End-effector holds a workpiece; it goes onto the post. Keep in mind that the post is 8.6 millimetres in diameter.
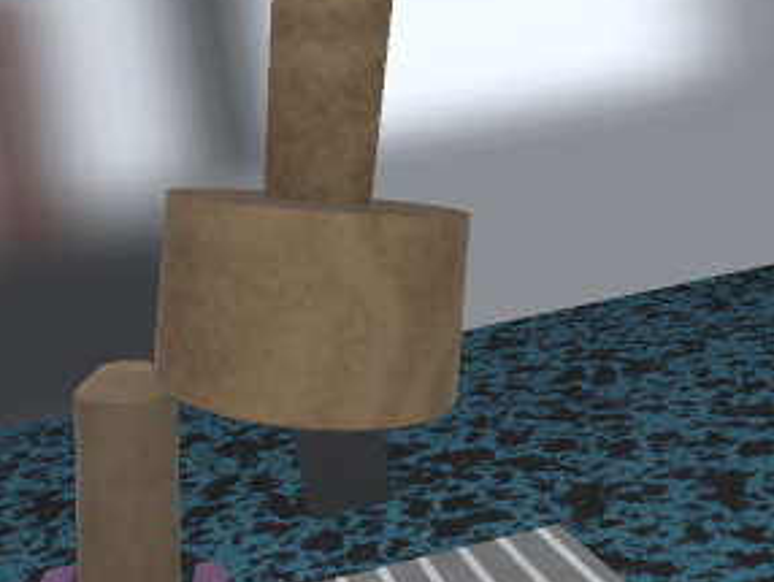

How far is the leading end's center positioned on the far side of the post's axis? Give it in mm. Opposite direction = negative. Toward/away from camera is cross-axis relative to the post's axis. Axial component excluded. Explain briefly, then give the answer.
Leading end at (303, 383), post at (125, 366)
Gap along the axis ≈ 2.5 mm
Pushed straight on, it lands at (304, 421)
Its miss has a component of 61.3 px towards the camera
Scale that way ≈ 3.27 px/mm
Offset = 61.3 / 3.27 = 18.7 mm
Final answer: -18.7
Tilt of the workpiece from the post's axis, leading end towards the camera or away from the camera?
Away
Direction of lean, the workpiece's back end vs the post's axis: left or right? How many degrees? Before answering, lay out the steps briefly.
Leading end at (303, 383)
20 mm back along its center line: (326, 79)
If it were straight, that would be at (297, 79)
The difference has a component of 27.2 px right
At about 15.1 px/mm, that's 27.2 / 15.1 = 1.8 mm
Its back end leans asin(1.8 / 20) = 5° that way, so its leading end points left
Final answer: Right, 5 deg
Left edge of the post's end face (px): (98, 367)
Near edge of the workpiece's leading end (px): (324, 432)
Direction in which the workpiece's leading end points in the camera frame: [-0.07, 1.00, 0.01]
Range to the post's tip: 7.9 cm
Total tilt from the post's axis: 5 deg
